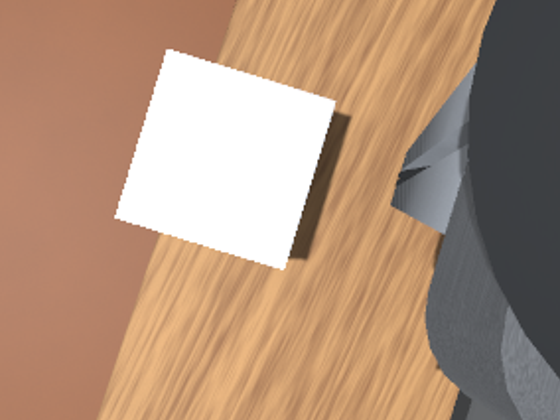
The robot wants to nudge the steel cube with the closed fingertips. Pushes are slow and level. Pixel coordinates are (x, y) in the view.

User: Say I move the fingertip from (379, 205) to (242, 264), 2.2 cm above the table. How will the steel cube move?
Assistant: It slides, and turns clockwise by about 30° (seen from above).
